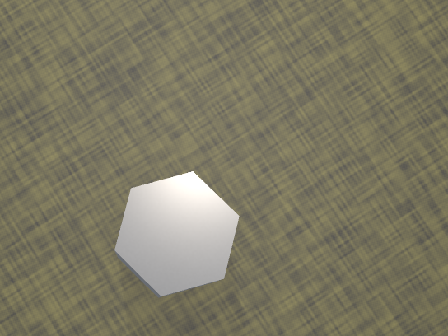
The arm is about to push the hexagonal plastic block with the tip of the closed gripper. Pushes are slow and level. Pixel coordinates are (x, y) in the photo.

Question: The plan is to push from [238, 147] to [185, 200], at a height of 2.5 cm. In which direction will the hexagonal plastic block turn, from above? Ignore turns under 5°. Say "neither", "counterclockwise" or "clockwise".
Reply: counterclockwise
